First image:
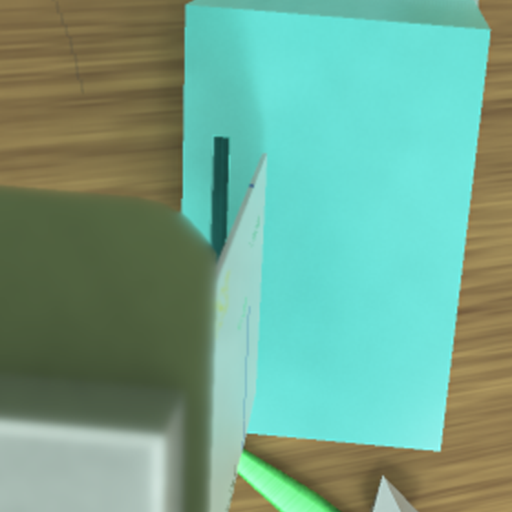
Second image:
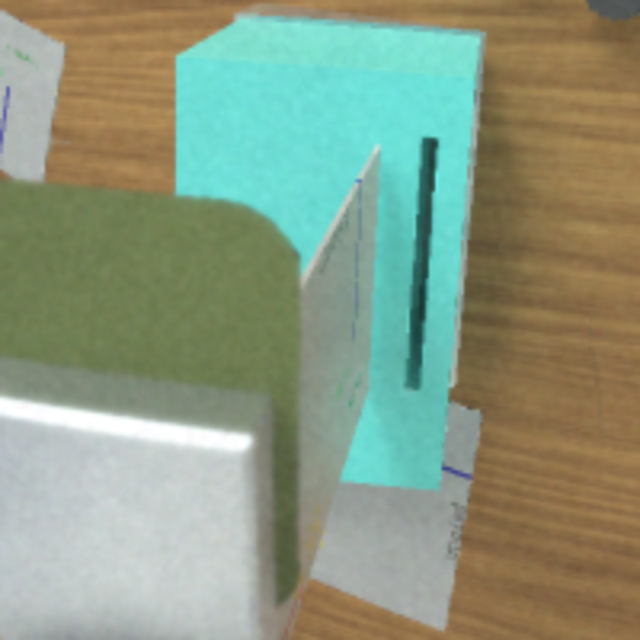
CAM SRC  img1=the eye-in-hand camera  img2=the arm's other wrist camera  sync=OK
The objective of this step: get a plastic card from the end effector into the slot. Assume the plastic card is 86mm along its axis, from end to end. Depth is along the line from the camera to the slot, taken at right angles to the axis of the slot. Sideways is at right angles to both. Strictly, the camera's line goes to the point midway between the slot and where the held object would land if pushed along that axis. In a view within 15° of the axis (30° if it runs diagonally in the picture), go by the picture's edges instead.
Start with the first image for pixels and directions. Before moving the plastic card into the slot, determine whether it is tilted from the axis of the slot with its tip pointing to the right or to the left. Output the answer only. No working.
Left

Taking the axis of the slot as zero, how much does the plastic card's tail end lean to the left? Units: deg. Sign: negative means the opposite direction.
-2

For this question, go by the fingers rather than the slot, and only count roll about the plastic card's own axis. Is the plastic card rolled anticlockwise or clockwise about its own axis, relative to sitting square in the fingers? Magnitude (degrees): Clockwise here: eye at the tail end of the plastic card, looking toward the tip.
0 degrees

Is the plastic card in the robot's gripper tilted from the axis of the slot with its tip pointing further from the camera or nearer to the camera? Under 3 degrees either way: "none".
none

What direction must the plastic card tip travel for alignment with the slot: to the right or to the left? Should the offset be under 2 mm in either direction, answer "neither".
Left

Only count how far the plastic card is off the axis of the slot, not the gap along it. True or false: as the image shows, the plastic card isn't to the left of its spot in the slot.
True
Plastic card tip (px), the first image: (259, 276)
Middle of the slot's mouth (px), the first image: (217, 264)
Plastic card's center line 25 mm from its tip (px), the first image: (243, 330)
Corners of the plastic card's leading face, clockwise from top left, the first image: (262, 159), (266, 159), (256, 385), (252, 385)
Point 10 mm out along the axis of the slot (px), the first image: (208, 283)
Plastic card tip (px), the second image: (372, 273)
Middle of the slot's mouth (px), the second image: (420, 271)
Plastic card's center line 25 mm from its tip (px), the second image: (349, 329)
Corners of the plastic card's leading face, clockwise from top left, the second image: (376, 151), (380, 151), (369, 383), (365, 382)
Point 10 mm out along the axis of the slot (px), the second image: (416, 291)
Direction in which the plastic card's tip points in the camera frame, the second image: [0.09, -0.32, 0.94]
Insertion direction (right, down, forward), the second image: [0.05, -0.31, 0.95]
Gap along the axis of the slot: 4 mm
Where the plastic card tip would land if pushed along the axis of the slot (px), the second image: (374, 266)
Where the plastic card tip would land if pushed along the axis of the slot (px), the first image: (261, 269)

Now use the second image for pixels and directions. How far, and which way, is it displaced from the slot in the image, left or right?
9 mm left

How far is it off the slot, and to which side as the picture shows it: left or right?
9 mm to the left
